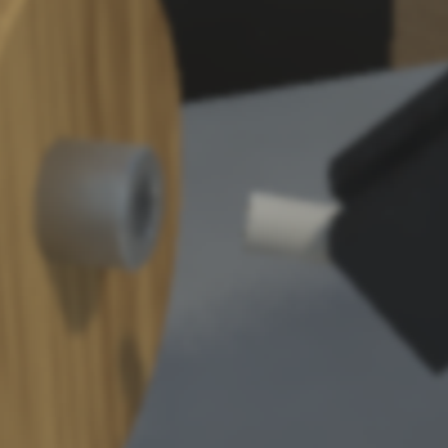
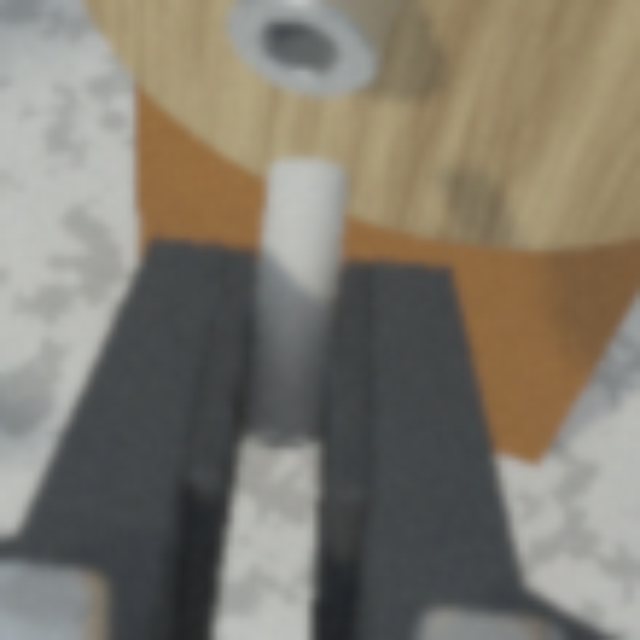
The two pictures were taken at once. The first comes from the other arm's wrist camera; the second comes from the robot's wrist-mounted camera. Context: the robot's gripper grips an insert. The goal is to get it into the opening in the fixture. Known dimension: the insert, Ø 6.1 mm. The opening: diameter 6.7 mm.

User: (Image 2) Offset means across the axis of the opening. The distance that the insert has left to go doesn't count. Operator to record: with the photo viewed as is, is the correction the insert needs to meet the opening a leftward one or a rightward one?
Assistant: Leftward

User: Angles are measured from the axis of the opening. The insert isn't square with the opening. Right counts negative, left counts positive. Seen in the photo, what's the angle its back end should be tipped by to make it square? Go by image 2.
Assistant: 14°

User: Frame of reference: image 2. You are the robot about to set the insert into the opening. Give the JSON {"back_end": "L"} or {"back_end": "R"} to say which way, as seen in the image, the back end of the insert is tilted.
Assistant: {"back_end": "R"}

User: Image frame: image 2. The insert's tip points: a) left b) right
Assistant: a

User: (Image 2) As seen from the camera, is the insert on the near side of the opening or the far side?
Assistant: far

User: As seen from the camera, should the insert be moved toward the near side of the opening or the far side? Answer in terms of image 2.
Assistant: near

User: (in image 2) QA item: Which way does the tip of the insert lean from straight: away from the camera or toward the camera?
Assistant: The tip leans 8° toward the camera.

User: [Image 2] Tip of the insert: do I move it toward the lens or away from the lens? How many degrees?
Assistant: Away from the lens, 8°
